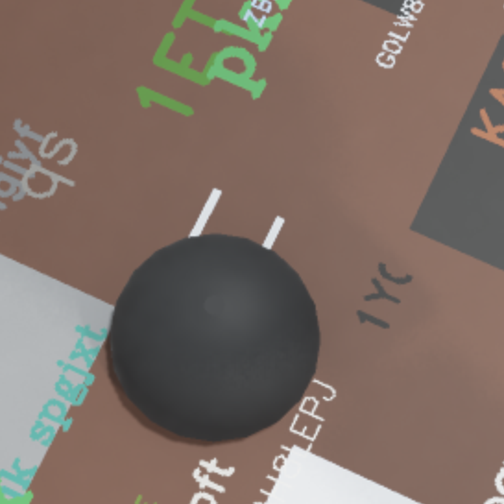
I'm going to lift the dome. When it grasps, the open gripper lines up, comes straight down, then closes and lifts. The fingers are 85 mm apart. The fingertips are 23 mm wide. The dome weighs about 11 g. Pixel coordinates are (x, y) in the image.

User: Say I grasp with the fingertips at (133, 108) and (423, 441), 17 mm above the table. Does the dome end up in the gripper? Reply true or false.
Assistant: false
